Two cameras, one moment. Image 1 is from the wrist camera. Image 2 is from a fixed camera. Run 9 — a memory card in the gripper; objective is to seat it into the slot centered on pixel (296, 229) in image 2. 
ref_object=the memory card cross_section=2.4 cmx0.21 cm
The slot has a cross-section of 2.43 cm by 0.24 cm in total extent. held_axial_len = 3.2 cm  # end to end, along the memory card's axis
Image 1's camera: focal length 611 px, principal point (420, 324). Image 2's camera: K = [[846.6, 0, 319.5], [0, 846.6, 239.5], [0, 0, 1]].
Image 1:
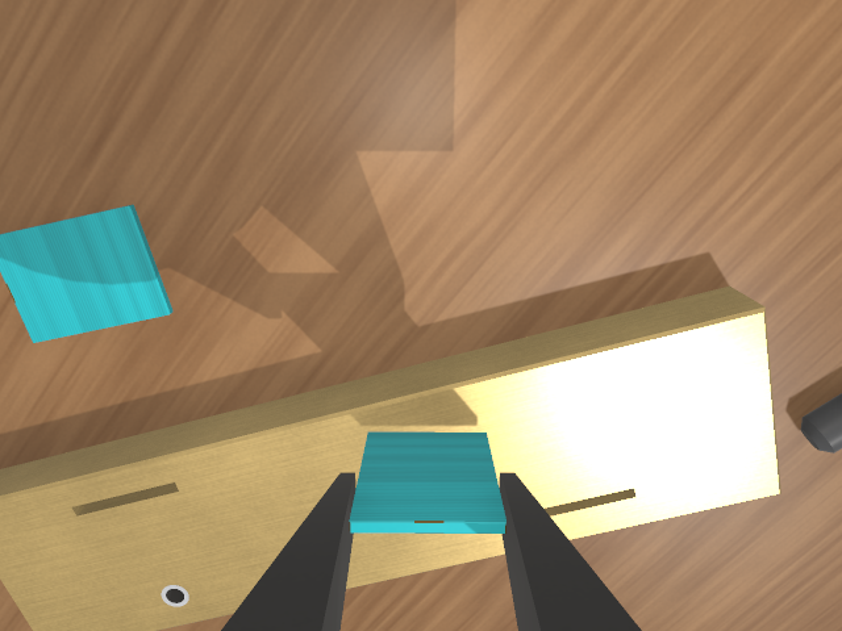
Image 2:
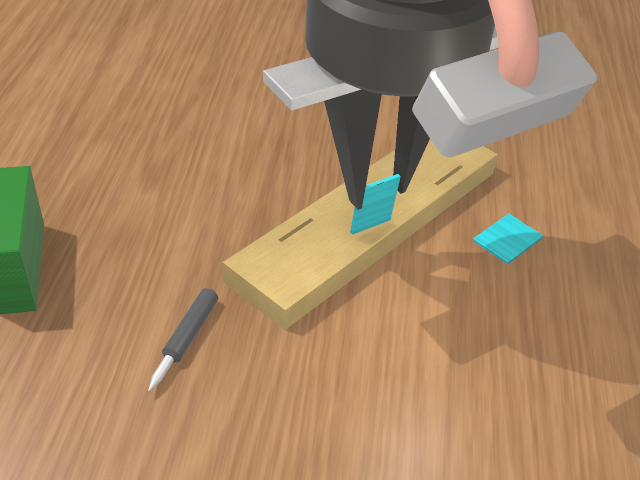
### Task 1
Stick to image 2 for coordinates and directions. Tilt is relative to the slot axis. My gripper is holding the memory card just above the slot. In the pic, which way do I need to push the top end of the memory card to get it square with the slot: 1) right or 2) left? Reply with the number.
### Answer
2
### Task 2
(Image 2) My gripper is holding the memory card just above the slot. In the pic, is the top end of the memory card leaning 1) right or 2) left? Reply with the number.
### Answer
1
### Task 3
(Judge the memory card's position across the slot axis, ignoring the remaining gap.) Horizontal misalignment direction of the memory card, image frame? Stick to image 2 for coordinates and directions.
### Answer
right
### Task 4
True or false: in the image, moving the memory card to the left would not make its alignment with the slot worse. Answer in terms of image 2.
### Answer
True
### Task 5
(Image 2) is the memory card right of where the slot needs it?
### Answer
yes
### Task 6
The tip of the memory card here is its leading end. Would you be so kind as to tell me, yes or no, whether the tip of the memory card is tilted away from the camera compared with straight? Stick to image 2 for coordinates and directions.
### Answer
Yes
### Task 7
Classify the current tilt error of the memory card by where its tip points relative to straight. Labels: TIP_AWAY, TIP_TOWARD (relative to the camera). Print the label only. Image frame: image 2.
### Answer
TIP_AWAY
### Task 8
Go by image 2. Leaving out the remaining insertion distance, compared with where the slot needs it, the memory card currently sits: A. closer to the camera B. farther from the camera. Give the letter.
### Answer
B
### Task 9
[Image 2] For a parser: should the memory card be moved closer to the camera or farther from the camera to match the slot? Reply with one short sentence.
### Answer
It should be moved closer to the camera.
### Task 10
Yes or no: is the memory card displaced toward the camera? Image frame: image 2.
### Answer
No
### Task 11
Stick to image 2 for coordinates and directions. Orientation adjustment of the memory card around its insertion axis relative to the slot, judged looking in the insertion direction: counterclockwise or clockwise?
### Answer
counterclockwise
